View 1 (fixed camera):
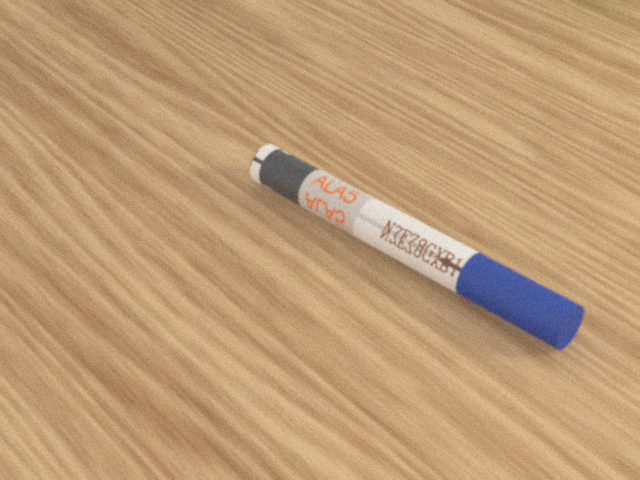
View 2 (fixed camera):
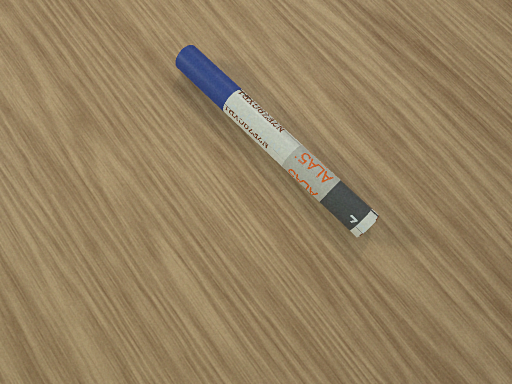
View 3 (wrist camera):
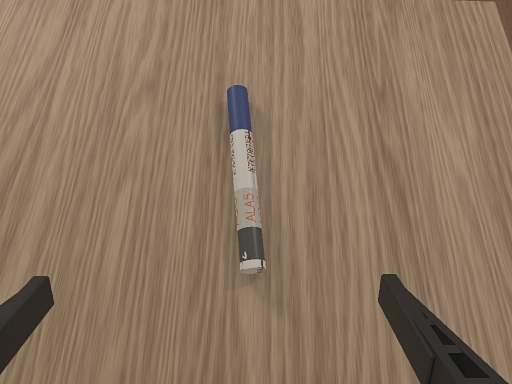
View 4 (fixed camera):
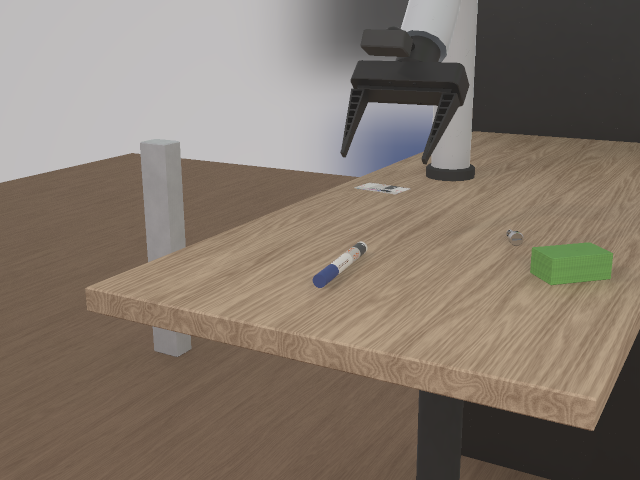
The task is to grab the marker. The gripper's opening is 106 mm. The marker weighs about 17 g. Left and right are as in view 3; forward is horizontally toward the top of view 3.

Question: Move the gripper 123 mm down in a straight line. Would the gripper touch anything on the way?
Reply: Yes.
